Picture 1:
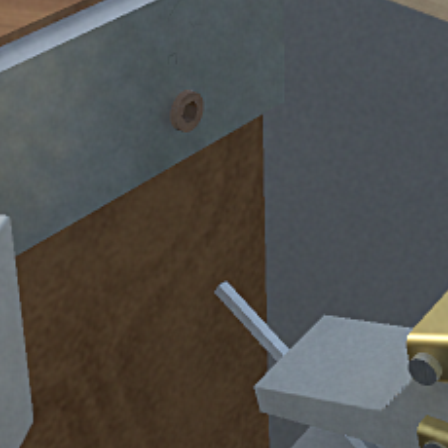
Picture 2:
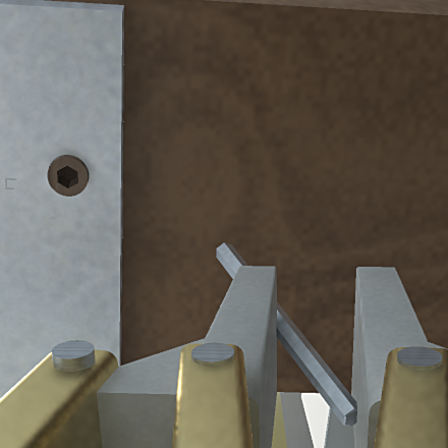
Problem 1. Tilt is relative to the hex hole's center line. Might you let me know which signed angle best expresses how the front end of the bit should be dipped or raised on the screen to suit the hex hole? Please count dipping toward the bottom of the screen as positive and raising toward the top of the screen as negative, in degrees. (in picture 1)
+22°

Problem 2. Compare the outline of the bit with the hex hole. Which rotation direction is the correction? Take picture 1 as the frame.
Clockwise

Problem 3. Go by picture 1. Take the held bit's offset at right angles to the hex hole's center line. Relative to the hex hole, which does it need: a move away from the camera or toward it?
toward

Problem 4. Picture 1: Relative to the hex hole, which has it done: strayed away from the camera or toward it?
away

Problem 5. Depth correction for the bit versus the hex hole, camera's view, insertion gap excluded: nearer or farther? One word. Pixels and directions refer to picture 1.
nearer

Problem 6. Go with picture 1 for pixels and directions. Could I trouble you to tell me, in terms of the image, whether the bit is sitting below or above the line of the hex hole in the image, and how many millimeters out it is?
Below, 25.3 mm

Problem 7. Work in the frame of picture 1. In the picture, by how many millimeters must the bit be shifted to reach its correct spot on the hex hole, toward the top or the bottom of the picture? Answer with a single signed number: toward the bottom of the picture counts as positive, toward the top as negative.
-25.3 mm

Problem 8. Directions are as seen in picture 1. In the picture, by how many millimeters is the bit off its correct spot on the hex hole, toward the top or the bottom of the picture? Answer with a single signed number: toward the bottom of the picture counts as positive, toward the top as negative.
+25.3 mm

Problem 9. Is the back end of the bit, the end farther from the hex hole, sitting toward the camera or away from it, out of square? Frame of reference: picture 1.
Away from it

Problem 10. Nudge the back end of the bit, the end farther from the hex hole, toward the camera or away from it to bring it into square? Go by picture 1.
Toward the camera

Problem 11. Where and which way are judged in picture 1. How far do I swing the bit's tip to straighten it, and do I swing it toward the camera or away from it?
7°, away from the camera
